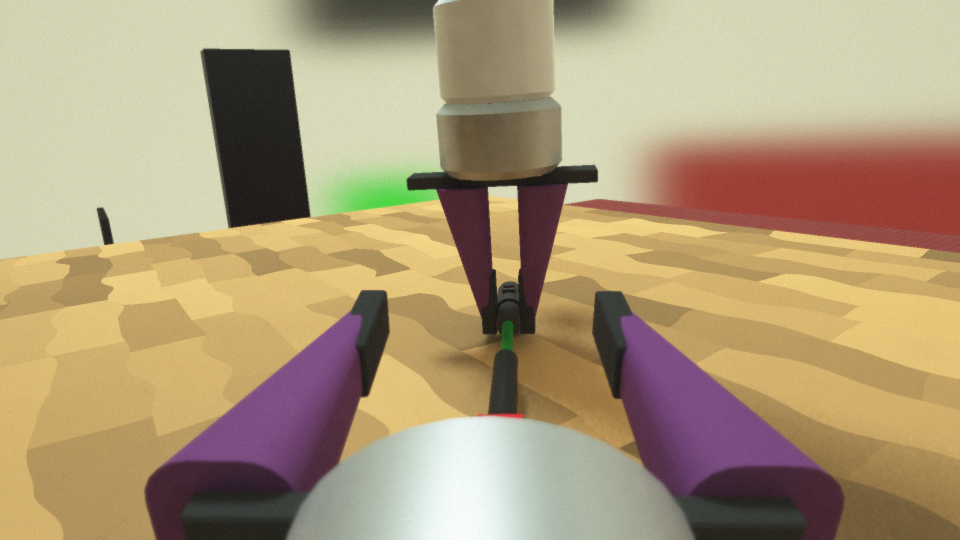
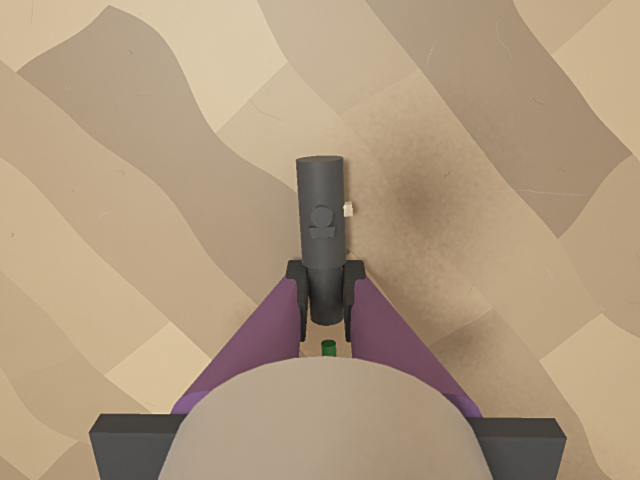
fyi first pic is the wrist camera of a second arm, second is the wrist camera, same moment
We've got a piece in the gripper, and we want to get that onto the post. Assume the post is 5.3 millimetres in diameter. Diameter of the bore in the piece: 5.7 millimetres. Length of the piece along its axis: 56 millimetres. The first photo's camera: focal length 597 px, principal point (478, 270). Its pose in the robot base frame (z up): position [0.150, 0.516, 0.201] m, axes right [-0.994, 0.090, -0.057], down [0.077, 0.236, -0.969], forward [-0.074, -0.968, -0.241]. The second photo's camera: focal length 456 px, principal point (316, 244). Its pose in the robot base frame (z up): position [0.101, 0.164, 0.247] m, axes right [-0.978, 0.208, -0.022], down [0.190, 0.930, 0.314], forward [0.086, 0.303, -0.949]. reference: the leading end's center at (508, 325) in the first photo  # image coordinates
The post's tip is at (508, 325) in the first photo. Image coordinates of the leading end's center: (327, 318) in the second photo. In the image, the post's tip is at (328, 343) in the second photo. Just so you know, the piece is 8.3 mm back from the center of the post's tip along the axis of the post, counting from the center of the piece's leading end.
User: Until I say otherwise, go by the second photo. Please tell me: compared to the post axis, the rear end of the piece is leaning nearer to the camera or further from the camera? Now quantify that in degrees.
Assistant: 0.0 deg
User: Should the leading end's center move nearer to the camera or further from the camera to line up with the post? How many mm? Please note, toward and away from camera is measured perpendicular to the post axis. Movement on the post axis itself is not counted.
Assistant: nearer, 2.8 mm
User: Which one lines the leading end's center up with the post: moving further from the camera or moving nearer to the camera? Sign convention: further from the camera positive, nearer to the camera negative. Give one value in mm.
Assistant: -2.8
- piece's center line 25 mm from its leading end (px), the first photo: (509, 309)
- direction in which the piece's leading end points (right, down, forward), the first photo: [-0.07, 0.24, -0.97]
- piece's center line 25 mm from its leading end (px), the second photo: (323, 251)
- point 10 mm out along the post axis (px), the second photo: (327, 317)
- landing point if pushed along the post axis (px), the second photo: (328, 339)
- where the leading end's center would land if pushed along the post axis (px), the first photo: (508, 331)
